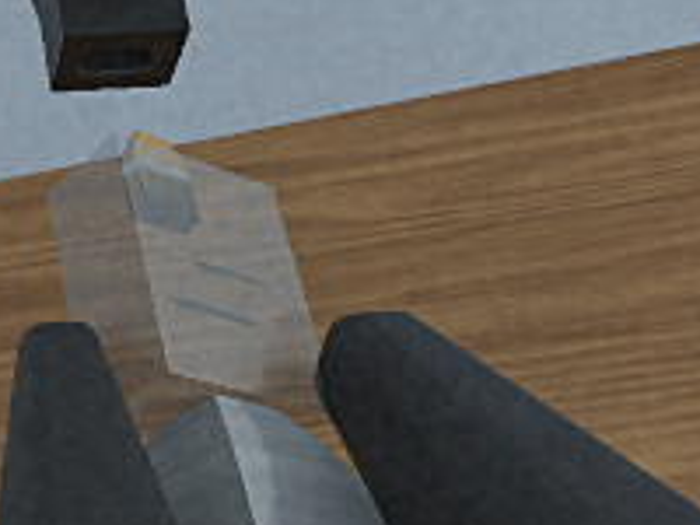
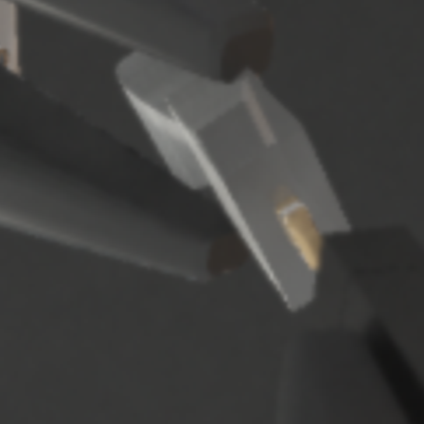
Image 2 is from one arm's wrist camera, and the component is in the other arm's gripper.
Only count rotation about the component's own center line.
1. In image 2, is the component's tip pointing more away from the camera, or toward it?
Toward
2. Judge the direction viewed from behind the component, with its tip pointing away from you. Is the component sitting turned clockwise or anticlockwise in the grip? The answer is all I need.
Clockwise
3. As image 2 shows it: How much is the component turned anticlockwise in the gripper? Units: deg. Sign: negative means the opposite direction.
+29
